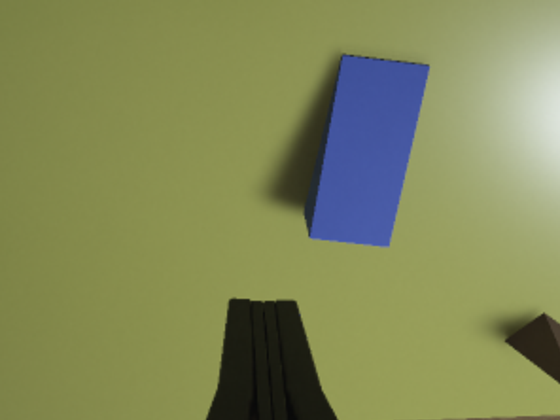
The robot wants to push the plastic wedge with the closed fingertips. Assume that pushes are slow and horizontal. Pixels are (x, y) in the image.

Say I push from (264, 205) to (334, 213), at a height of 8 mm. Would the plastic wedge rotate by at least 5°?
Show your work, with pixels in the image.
In the image, it goes mostly right.
The center of mass is at (358, 172).
The push's line passes below the center of mass.
Pushing right, below the center of mass, turns it counterclockwise.
Answer: Yes
